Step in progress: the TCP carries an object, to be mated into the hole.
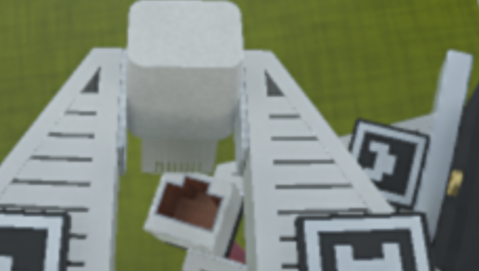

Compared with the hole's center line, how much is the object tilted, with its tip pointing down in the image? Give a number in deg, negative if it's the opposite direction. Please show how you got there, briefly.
Tip at (177,156)
30 mm back along its center line: (184,45)
If it were straight, that would be at (132,96)
The difference has a component of 52.6 px up in the image
At about 7.09 px/mm, that's 52.6 / 7.09 = 7.4 mm
Its back end leans asin(7.4 / 30) = 14° that way, so its tip points down in the image
=> +14
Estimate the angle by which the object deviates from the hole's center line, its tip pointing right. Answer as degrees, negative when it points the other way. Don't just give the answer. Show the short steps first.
Tip at (177,156)
30 mm back along its center line: (184,45)
If it were straight, that would be at (132,96)
The difference has a component of 49.4 px right
At about 7.51 px/mm, that's 49.4 / 7.51 = 6.6 mm
Its back end leans asin(6.6 / 30) = 13° that way, so its tip points left
=> -13
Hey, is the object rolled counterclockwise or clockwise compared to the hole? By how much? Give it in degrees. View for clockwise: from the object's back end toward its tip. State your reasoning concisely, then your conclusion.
Across its tip, its midline runs from (142,156) to (212,157)
Matched to the hole, that would run from (145,145) to (210,167)
So it's rolled about 20° counterclockwise
=> 20 degrees counterclockwise
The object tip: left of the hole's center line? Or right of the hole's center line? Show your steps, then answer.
Tip at (177,156), hole at (188,206)
Gap along the axis ≈ 24.0 mm
Pushed straight in, it lands at (200,187)
Its miss has a component of 12.0 px right
Scale that way ≈ 4.97 px/mm
Offset = 12.0 / 4.97 = 2.4 mm
=> Right
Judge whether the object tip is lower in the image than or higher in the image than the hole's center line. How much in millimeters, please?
3.8 mm higher
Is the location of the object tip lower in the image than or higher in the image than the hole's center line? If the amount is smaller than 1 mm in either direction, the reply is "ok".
Higher
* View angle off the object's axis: 30 degrees
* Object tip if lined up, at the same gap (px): (163,179)
